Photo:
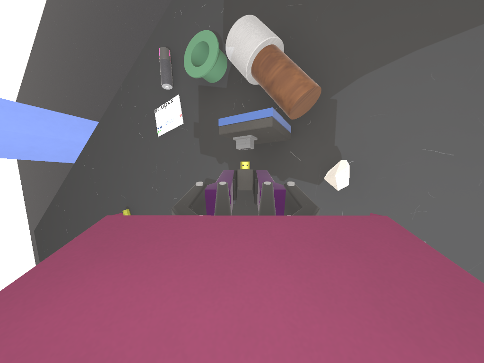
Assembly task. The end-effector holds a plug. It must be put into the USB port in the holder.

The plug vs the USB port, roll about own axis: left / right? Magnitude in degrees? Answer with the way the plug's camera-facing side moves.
Unclear from this view: somewhere between 7° right and 55° right. I'd look again from closer, or from another side.
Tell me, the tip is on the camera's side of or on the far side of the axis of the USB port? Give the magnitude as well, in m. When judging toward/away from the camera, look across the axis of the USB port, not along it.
Unclear from this view: probably between 0.0110 m to the camera's side and 0.0090 m to the far side. A closer look or another angle would help.
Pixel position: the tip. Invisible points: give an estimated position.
[245, 161]
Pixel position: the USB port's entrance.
[245, 148]
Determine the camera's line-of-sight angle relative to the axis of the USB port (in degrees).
80
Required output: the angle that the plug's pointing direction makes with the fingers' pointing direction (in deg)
70
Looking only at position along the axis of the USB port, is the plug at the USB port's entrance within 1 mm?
No
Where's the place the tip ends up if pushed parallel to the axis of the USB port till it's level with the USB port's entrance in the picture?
[245, 148]
